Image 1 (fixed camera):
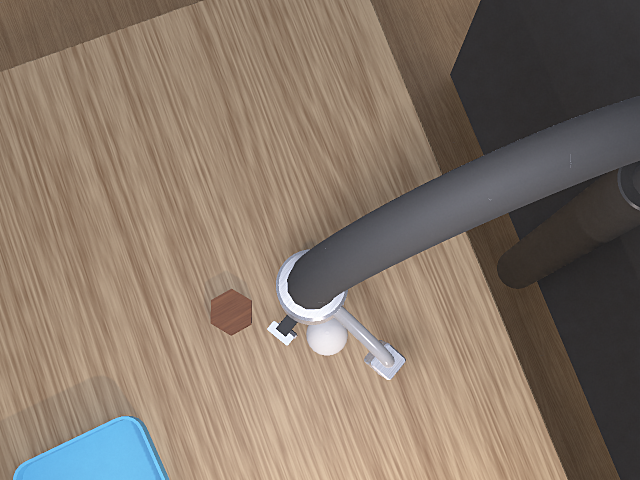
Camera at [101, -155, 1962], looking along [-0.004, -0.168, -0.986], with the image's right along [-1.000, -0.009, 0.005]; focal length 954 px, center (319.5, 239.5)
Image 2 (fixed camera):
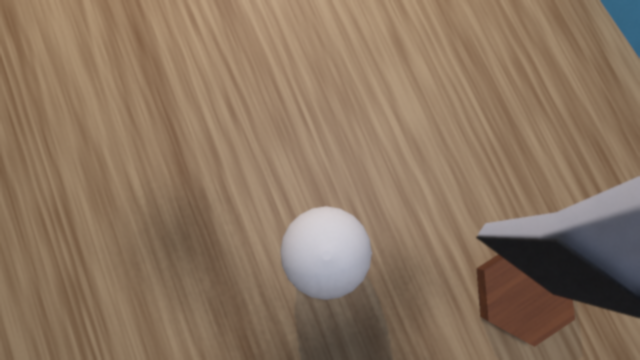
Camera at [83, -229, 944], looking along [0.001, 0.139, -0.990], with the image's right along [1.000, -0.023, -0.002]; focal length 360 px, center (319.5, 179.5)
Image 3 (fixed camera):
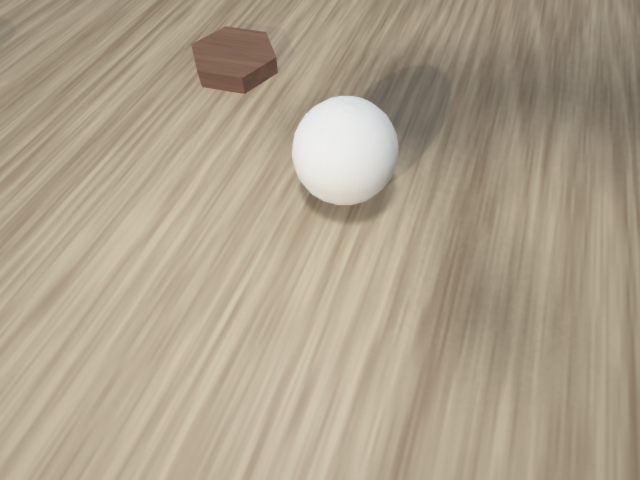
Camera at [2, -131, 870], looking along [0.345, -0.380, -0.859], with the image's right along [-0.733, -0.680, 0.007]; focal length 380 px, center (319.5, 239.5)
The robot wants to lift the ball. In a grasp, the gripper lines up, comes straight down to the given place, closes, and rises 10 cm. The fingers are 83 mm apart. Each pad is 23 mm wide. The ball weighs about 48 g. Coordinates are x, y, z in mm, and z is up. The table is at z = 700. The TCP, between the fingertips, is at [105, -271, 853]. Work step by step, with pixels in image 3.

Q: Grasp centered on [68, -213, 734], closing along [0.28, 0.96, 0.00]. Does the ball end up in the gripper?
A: Open fingertips: [250, 235] and [408, 159]
Their height above the table: 34 mm
Way in: a finger hits the ball at [395, 138].
Answer: No
